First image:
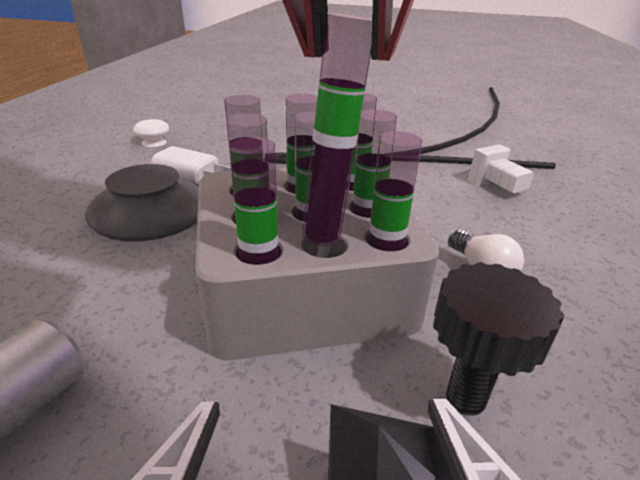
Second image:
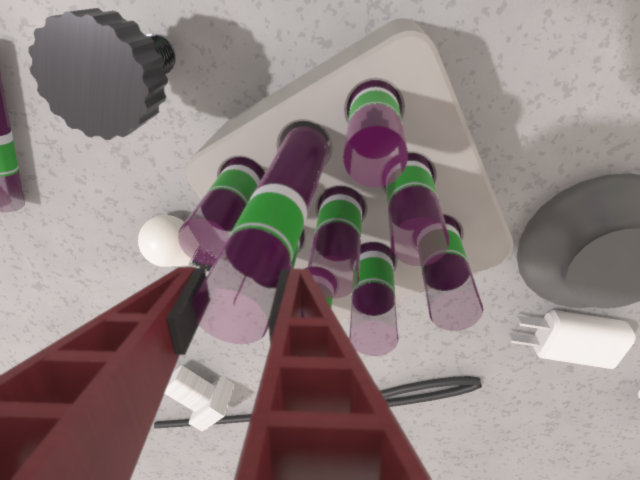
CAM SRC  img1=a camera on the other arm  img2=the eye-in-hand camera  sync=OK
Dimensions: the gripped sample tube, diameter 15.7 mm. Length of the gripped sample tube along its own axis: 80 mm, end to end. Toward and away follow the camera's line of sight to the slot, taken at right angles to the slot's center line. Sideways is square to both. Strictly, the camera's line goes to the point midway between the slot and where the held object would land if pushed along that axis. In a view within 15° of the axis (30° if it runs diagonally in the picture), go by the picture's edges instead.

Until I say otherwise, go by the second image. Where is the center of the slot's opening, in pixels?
[304, 147]
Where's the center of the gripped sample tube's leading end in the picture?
[306, 147]
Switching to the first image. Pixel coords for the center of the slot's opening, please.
[324, 244]
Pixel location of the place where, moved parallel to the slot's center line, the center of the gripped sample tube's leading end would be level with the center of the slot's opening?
[320, 245]
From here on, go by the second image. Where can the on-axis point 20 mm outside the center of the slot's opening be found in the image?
[296, 169]
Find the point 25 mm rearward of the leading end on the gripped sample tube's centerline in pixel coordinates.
[290, 183]
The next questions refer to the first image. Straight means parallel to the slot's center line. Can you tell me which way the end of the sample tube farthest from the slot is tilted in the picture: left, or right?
Right
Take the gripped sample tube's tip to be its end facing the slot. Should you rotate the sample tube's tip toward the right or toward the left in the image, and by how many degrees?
Toward the right, 5.2°
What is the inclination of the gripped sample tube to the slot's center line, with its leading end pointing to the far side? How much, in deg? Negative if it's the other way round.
-3.7
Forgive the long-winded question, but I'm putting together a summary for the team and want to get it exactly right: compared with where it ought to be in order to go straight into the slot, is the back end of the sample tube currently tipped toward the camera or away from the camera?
Away
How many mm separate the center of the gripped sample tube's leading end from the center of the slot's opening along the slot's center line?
4 mm
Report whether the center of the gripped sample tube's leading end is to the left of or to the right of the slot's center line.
Left
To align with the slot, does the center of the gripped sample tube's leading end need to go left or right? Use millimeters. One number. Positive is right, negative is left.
2
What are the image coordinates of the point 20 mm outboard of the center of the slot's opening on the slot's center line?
[326, 201]
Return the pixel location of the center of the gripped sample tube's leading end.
[321, 237]
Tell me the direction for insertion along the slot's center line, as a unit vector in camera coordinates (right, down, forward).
[-0.04, 0.82, 0.57]
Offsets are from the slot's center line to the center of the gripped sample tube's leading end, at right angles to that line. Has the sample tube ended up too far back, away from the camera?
No
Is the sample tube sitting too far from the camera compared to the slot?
No
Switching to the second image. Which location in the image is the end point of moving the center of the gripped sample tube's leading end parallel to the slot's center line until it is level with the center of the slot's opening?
[307, 143]
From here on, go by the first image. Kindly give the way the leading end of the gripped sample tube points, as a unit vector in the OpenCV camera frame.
[-0.13, 0.85, 0.51]
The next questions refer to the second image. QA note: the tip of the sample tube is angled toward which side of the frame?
Right
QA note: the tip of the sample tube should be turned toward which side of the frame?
Left
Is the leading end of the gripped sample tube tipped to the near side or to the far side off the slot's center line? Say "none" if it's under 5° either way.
Near side
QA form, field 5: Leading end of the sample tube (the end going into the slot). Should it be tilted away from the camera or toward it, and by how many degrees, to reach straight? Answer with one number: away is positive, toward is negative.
6.1°
